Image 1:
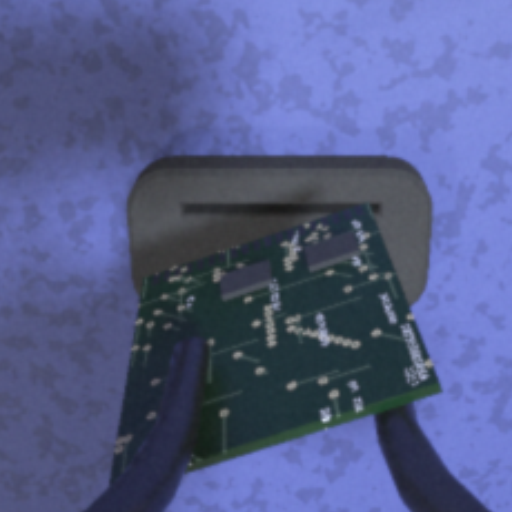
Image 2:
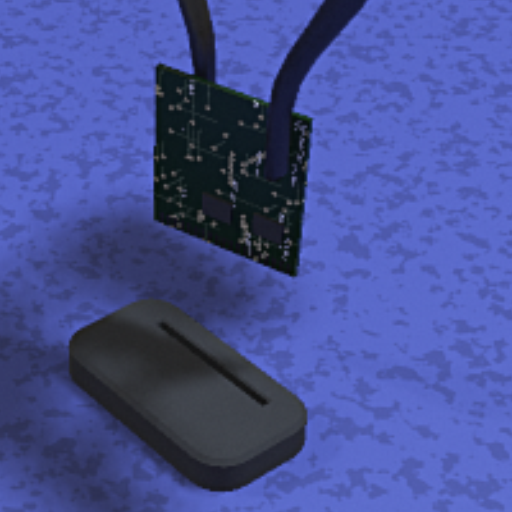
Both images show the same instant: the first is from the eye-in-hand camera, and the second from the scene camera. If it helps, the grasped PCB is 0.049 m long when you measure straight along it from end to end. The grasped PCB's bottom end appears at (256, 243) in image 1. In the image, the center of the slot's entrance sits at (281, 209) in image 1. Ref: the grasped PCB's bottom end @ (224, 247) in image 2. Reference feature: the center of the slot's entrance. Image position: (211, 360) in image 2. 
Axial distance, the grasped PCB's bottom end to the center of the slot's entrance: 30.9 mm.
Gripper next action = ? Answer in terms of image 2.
Tilt the grasped PCB's back end 6° away from the viewer, pivoting on its leading end. Twist it 19° clockwise, as seen from its back end. Shift the grasped PCB 2.0 mm to the left and 7.4 mm toward the viewer. Then guide it straight in.
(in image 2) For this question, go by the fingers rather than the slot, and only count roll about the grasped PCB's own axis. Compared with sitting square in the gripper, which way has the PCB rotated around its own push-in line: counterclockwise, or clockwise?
It has rotated counterclockwise, by 19 degrees.
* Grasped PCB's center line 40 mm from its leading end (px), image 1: (269, 394)
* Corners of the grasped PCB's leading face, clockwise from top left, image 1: (144, 276), (367, 201), (369, 209), (147, 284)
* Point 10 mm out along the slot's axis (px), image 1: (281, 228)
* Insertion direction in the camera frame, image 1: [0.00, -0.36, 0.93]
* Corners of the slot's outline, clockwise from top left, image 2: (156, 322), (163, 319), (269, 400), (262, 404)
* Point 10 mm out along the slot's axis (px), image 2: (212, 330)
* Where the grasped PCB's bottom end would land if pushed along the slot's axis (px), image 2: (219, 342)
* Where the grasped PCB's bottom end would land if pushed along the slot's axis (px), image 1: (261, 180)
